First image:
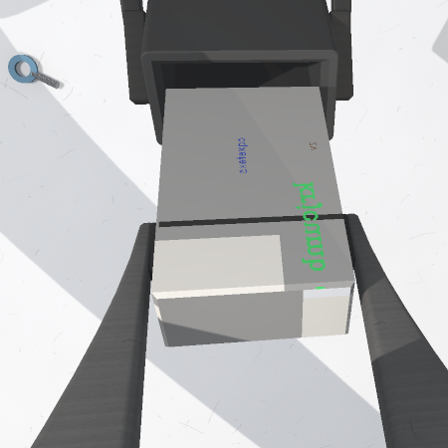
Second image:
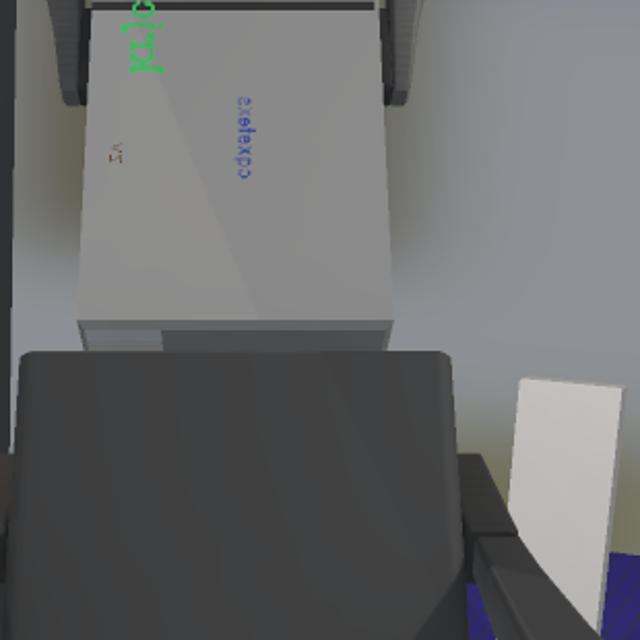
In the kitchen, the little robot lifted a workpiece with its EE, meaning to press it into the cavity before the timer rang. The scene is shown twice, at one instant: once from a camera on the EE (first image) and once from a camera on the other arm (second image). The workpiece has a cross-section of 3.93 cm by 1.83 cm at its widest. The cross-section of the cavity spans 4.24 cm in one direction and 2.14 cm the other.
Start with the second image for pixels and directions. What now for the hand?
It's lined up and straight, so slide it straight in.
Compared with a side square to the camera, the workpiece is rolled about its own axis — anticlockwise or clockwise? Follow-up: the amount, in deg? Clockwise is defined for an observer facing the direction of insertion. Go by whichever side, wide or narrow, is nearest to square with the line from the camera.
0 degrees
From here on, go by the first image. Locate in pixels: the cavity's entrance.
(244, 101)
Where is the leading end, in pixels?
(245, 114)
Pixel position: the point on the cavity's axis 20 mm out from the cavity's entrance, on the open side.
(247, 146)
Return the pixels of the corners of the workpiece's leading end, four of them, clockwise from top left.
(170, 89), (315, 87), (313, 137), (178, 141)
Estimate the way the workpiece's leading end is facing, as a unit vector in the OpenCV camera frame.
[-0.14, -0.77, 0.63]
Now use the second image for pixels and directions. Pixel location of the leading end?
(235, 360)
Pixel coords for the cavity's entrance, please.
(235, 404)
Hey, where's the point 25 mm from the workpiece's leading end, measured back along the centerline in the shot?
(235, 196)
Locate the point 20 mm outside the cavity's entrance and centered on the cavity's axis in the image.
(235, 268)
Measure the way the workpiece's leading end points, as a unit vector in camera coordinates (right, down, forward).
[0.00, 0.93, -0.36]
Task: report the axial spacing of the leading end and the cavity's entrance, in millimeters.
6.3
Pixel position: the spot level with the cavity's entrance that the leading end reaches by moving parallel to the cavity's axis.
(235, 404)
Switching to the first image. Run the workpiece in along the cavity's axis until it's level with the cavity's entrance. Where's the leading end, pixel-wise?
(244, 101)
